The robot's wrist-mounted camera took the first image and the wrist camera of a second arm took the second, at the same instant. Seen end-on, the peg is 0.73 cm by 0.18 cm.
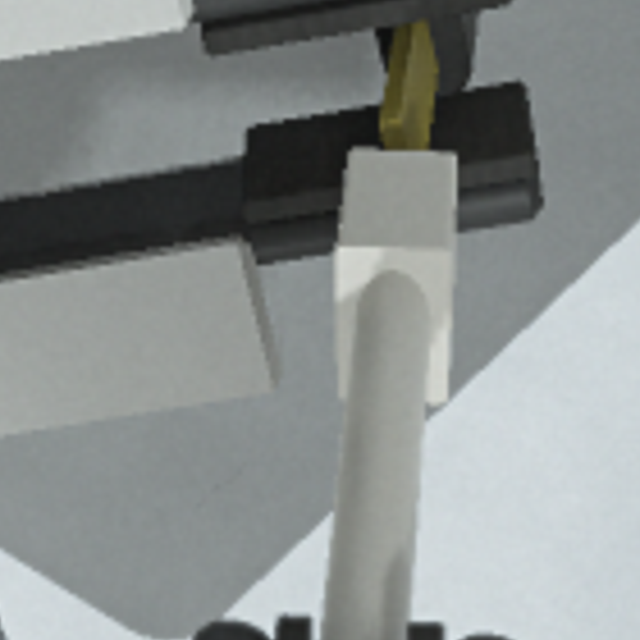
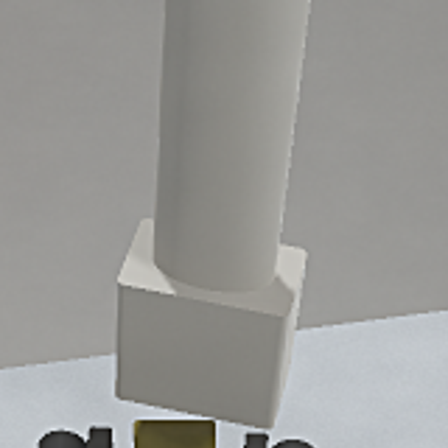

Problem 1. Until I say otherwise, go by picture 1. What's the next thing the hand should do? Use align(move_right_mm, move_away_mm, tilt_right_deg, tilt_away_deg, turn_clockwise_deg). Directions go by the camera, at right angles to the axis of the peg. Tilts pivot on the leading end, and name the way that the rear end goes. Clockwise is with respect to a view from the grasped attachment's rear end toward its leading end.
align(-0.9, -2.3, -2, -2, -14)
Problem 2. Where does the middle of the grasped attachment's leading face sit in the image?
x=402, y=226
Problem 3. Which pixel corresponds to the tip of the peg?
x=399, y=161
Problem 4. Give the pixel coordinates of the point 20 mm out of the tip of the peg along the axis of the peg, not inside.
x=378, y=301
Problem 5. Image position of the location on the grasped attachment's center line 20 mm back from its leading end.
x=387, y=382
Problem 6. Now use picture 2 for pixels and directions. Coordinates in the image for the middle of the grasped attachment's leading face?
x=203, y=383
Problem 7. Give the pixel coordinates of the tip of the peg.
x=174, y=428
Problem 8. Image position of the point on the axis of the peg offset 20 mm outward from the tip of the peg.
x=175, y=258
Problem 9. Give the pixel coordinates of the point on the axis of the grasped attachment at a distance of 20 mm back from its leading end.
x=219, y=198
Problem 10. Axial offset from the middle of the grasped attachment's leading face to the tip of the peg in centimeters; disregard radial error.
0.6 cm
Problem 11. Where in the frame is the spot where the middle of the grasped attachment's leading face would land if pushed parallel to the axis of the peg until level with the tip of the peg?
x=202, y=427
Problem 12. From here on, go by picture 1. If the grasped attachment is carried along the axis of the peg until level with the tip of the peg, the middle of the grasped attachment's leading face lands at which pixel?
x=407, y=188
